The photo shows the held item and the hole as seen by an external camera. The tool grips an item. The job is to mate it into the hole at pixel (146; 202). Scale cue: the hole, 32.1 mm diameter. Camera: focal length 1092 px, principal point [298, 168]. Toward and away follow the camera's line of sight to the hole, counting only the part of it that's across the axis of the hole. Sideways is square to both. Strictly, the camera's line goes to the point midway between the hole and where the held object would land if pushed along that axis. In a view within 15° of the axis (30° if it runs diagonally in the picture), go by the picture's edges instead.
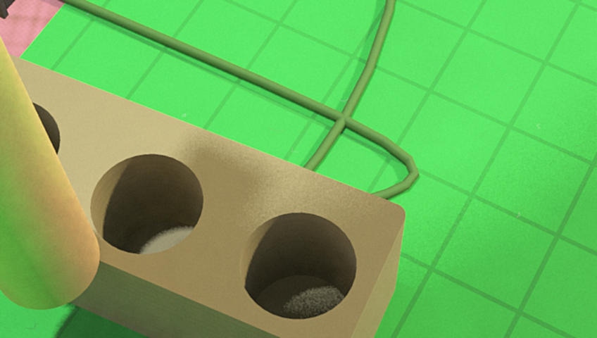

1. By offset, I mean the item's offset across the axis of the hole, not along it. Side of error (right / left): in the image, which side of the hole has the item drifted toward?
Left
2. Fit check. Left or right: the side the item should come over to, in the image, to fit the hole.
Right
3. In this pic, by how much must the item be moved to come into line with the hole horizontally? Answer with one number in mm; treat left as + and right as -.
-31.3 mm
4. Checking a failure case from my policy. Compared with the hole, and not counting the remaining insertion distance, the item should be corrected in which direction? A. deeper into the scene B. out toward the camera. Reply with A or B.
A
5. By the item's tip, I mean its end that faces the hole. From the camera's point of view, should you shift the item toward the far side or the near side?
The far side
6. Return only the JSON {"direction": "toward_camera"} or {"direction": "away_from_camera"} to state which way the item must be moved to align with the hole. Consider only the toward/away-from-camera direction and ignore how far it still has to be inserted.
{"direction": "away_from_camera"}
